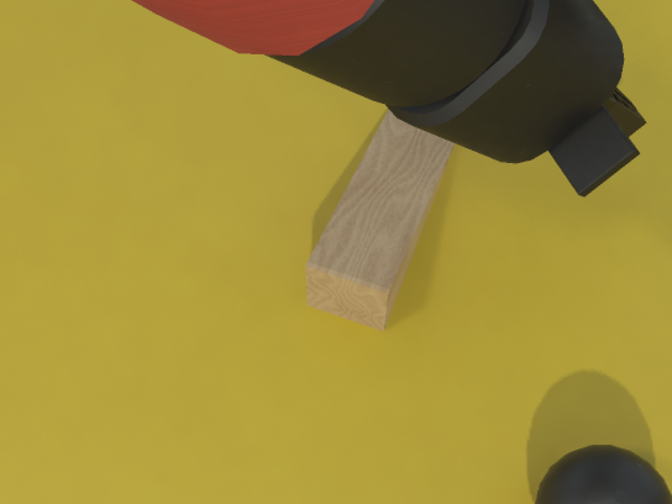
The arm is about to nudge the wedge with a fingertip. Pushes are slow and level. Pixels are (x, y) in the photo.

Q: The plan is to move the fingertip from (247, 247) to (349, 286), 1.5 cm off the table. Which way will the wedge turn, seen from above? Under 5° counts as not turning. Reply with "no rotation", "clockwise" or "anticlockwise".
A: anticlockwise
